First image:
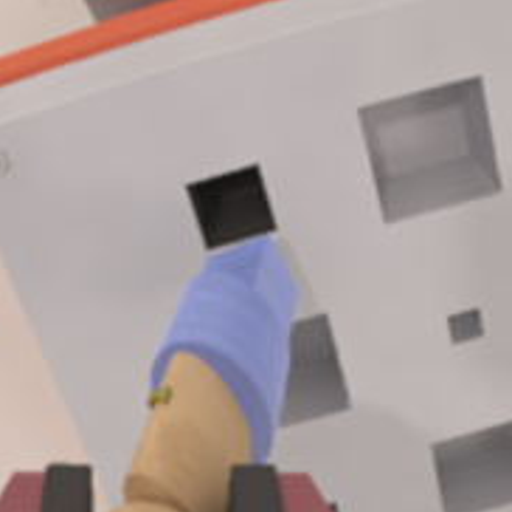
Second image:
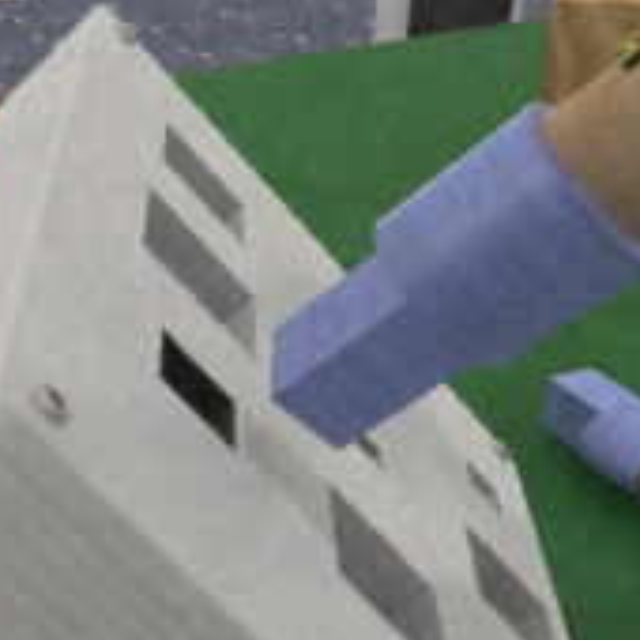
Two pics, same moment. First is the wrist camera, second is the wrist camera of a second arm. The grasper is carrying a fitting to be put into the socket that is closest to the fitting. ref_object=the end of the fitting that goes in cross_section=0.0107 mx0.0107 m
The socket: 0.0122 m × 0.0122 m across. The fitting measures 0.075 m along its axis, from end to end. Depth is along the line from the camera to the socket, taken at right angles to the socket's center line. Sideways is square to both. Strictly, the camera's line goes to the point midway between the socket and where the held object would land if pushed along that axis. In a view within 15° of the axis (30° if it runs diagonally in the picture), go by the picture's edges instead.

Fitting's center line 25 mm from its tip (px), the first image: (227, 359)
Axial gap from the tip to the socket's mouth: 8.0 mm
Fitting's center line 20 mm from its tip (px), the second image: (452, 287)
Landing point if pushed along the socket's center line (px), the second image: (247, 436)
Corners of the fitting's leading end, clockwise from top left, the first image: (210, 257), (268, 234), (296, 289), (239, 310)
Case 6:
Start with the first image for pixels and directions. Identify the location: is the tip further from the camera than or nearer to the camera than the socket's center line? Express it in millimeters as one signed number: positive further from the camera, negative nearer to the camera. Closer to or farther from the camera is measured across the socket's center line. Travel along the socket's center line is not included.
8.1
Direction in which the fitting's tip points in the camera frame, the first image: [0.21, -0.53, 0.82]
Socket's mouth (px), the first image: (232, 207)
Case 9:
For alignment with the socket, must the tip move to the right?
No
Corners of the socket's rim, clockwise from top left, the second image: (162, 327), (235, 402), (235, 452), (158, 375)
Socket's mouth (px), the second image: (198, 389)
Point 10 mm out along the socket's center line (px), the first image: (237, 233)
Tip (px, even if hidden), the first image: (253, 273)
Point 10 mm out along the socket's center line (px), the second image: (269, 330)
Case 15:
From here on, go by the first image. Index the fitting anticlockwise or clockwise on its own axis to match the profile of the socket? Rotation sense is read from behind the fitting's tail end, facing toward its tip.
Clockwise
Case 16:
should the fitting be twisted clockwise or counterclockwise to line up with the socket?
clockwise
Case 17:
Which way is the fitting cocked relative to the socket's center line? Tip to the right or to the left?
Right
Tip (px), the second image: (303, 392)
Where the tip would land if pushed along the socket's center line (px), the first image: (249, 251)
